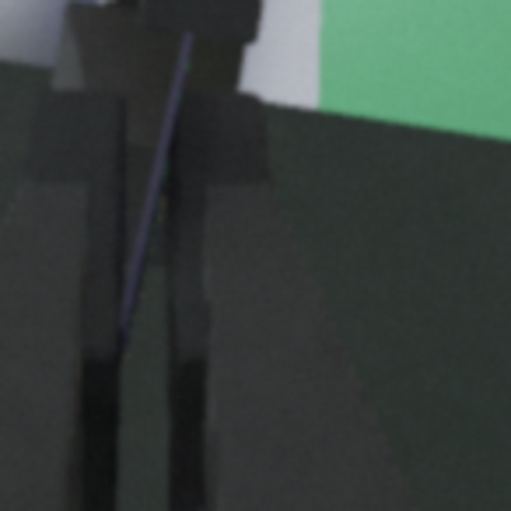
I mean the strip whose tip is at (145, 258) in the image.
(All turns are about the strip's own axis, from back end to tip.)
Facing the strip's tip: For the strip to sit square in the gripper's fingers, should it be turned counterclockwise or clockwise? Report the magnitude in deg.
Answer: 13° clockwise
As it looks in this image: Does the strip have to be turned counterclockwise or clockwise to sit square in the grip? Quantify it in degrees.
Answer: 13° counterclockwise
